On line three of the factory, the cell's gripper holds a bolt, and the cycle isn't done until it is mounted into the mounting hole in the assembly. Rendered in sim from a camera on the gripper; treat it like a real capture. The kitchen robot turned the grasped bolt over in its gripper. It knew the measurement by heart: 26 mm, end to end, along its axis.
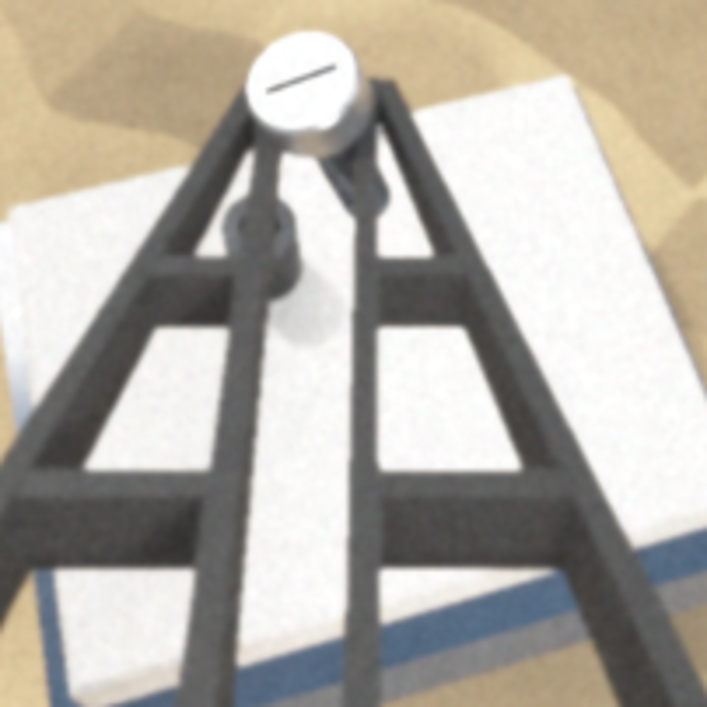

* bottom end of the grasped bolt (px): [368, 199]
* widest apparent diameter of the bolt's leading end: 51 px
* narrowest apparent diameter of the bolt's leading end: 44 px
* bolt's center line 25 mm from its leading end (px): [303, 83]
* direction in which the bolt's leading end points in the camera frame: [0.25, 0.54, 0.81]
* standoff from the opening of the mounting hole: 42.1 mm
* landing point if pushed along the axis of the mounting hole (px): [369, 338]

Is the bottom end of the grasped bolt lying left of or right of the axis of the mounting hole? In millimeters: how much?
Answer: right, 14.1 mm

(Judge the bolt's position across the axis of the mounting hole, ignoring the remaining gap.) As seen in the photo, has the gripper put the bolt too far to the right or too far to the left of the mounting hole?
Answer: It has put it too far to the right.

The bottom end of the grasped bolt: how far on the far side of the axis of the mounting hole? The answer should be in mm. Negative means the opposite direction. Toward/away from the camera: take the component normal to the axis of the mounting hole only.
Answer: -19.2

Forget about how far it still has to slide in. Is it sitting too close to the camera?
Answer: Yes

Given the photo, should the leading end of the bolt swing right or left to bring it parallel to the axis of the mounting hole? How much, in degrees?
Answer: left, 14°

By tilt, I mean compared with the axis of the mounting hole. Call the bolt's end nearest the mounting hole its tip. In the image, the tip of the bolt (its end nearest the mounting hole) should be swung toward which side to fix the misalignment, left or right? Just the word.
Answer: left
